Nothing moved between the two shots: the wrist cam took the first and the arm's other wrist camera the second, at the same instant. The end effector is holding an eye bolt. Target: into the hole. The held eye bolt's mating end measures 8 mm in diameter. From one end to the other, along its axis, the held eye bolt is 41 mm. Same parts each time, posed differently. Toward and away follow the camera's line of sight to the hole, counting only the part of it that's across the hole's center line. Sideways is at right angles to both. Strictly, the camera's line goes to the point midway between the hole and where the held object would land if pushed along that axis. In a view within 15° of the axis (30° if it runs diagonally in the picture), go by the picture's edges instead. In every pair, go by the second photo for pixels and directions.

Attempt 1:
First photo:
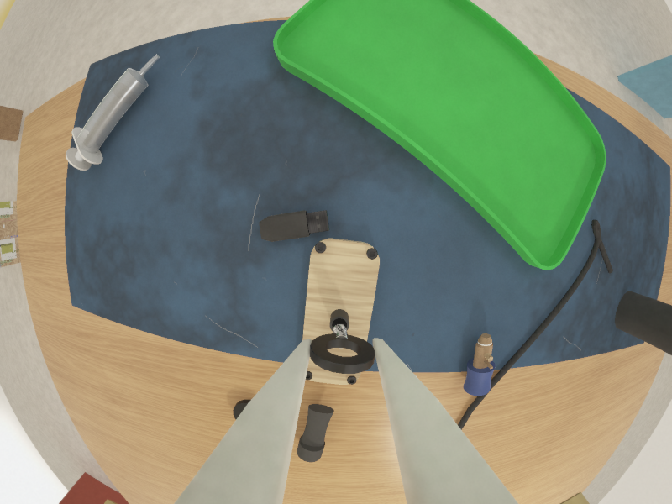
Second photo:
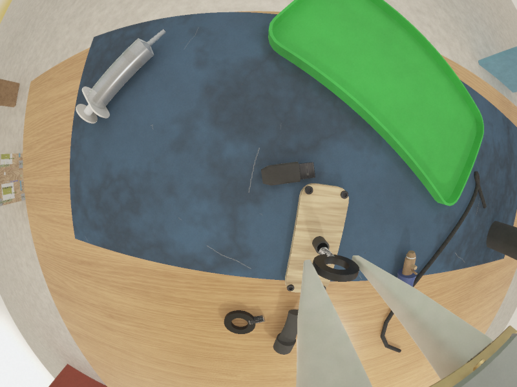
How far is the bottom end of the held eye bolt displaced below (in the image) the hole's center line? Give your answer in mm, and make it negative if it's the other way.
1.7

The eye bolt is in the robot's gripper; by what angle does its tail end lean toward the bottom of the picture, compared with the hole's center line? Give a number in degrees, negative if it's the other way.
0
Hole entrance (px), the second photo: (322, 247)
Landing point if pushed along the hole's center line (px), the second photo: (322, 249)
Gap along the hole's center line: 2.9 mm

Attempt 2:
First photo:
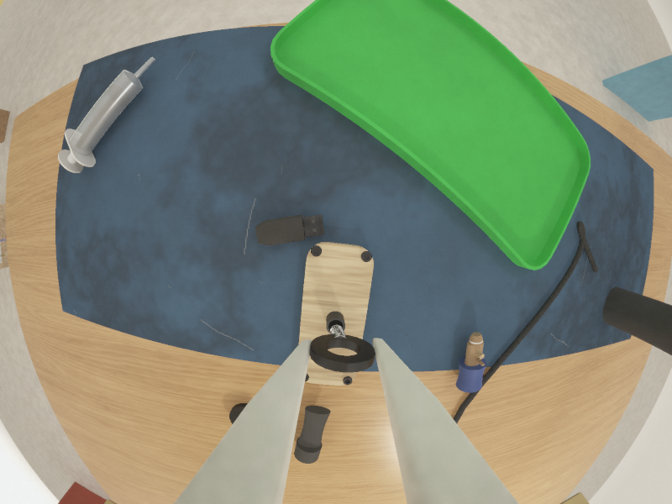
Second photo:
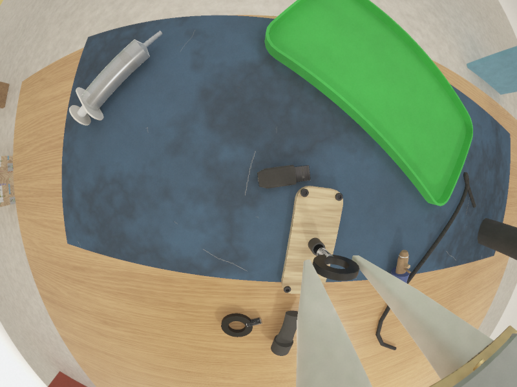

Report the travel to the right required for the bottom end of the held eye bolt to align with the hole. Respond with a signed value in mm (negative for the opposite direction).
-0.2
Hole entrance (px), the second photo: (318, 249)
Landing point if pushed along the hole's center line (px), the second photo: (318, 249)
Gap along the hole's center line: 6.2 mm

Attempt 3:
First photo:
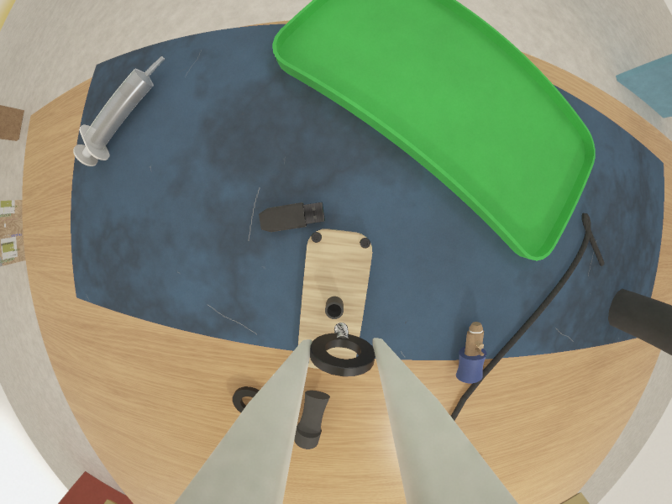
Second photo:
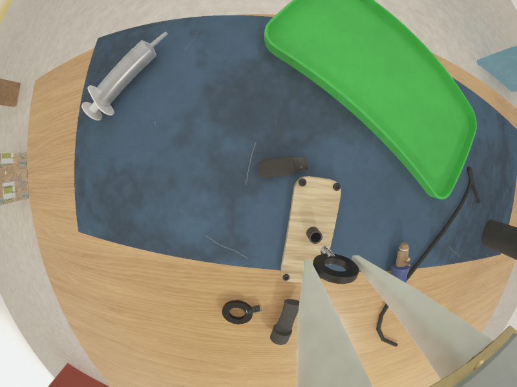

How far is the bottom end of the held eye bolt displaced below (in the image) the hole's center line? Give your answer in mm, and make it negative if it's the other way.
5.5

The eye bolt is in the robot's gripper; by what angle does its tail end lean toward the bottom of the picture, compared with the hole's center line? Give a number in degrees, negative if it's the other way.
4

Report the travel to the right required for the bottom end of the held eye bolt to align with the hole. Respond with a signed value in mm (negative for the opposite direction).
-4.1
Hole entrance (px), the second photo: (315, 237)
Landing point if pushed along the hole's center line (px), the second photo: (320, 243)
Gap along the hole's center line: 13.4 mm

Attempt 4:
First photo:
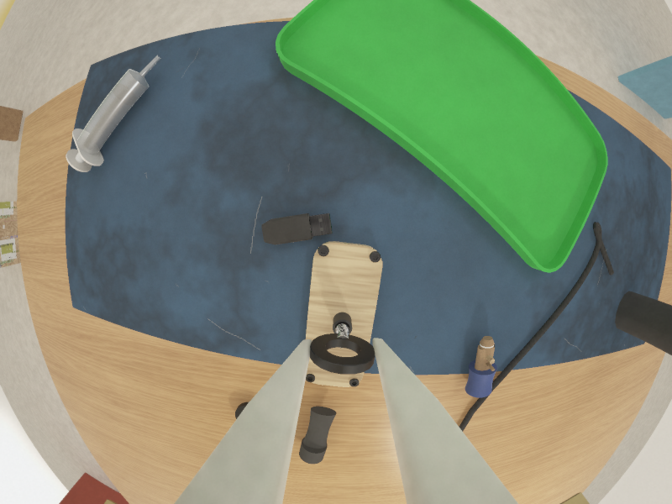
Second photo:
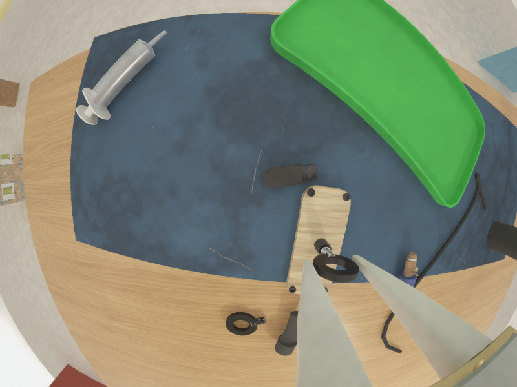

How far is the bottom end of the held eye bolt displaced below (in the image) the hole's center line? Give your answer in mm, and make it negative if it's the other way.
-0.2

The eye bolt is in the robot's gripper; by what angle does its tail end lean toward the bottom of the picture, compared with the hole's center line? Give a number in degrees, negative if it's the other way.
0

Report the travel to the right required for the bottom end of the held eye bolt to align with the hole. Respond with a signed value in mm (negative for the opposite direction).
0.2
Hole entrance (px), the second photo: (324, 250)
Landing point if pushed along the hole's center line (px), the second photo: (324, 249)
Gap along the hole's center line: 2.4 mm
